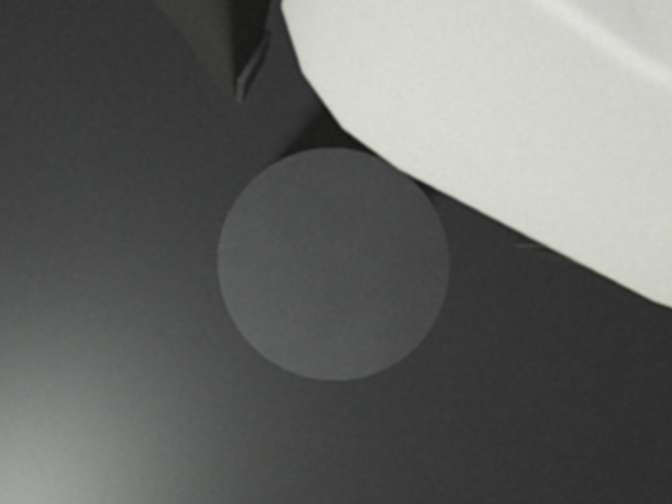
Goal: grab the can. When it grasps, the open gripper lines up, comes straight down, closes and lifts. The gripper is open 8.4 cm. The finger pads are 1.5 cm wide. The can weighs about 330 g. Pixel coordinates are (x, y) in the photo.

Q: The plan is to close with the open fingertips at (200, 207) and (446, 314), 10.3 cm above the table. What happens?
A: It's held firmly, and lifts cleanly.
